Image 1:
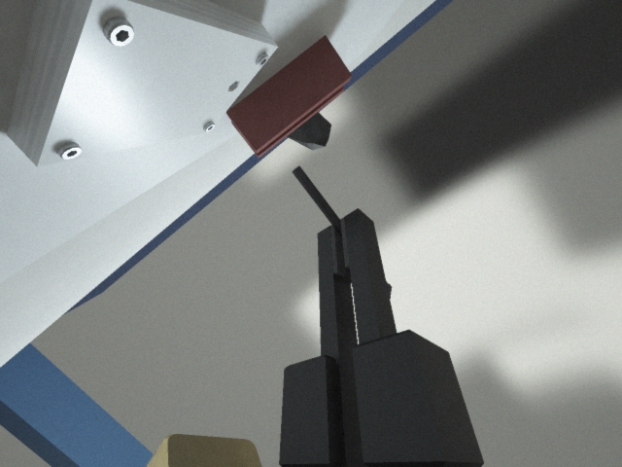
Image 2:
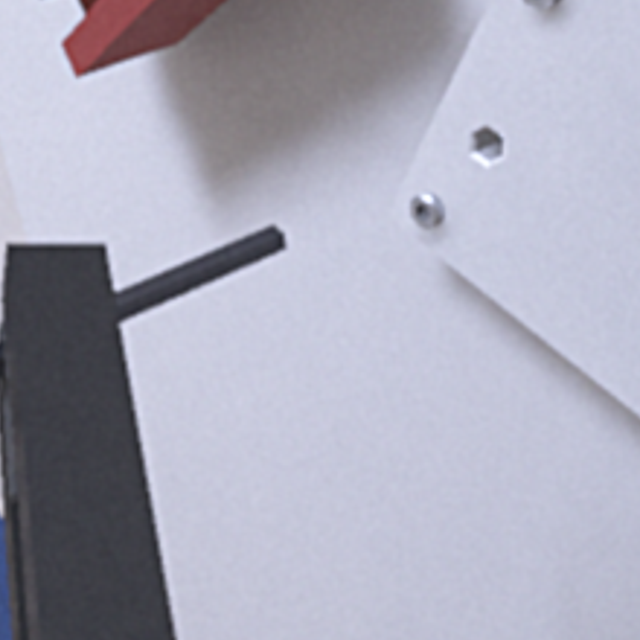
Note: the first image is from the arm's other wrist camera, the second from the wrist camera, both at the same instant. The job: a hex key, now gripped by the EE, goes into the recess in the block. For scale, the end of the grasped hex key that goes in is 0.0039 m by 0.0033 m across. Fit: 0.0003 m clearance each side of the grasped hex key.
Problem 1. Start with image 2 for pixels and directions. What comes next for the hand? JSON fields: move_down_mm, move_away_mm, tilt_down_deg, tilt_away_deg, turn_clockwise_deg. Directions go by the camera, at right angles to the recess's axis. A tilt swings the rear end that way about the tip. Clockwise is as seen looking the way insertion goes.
{"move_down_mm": -0.2, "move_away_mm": 0.2, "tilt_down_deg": 0, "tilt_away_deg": 0, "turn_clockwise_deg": 0}
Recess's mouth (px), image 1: [233, 86]
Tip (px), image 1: [295, 168]
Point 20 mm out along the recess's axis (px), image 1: [269, 133]
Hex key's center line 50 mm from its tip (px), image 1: [370, 268]
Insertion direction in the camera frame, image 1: [-0.61, -0.77, -0.17]
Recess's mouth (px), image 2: [486, 146]
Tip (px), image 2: [276, 238]
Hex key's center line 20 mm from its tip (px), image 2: [140, 297]
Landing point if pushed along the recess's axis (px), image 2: [488, 147]
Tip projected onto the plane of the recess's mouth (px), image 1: [233, 86]
